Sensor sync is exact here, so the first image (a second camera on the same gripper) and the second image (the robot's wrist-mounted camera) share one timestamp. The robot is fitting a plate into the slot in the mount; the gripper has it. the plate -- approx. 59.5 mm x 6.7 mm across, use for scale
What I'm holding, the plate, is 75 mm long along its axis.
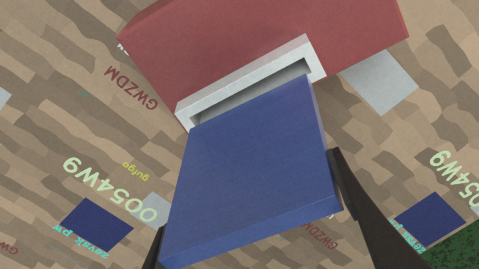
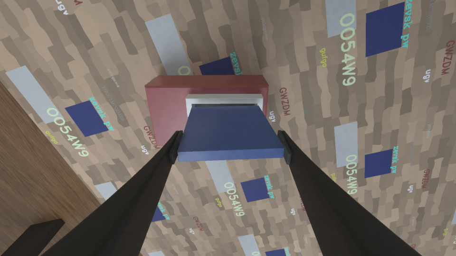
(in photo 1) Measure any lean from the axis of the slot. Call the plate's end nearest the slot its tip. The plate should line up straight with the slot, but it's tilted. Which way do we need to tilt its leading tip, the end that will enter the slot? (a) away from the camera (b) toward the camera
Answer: a

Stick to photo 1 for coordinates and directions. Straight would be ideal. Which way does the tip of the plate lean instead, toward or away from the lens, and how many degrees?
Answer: Toward the lens, 4.0°

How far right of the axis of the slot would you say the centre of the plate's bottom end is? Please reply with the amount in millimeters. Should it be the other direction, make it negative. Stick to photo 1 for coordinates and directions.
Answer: -0.2

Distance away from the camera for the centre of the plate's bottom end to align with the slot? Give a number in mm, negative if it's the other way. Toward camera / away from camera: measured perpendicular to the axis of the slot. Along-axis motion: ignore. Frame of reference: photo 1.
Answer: -1.9

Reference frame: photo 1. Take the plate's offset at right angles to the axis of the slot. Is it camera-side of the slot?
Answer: No.

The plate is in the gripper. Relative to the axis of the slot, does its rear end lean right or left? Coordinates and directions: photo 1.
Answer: left

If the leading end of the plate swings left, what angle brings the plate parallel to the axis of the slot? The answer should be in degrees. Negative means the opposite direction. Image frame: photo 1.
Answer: 2.3
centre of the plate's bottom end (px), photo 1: (248, 107)
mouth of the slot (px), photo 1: (248, 95)
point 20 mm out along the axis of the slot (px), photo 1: (249, 115)
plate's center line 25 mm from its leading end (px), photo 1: (247, 139)
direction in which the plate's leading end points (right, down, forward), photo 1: [0.03, -0.56, 0.82]
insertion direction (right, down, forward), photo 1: [0.00, -0.50, 0.86]
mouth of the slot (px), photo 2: (224, 107)
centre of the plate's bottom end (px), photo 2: (225, 109)
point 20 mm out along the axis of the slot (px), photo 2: (223, 116)
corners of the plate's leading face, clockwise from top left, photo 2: (191, 107), (258, 105), (258, 112), (192, 114)
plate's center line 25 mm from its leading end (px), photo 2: (226, 120)
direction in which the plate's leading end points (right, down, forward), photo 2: [-0.06, -0.42, 0.91]
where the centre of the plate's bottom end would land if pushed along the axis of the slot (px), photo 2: (225, 106)
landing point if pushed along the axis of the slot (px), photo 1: (248, 99)
